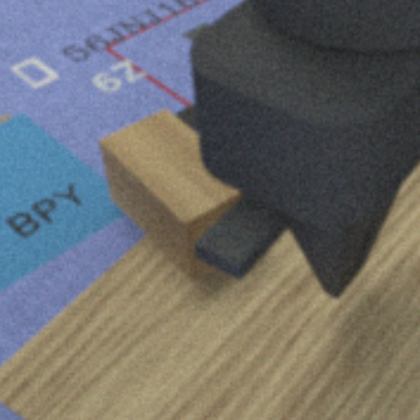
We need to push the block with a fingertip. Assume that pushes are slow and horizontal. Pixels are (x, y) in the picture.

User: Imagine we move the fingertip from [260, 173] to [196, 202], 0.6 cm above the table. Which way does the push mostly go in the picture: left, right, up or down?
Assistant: left

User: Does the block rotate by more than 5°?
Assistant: No.
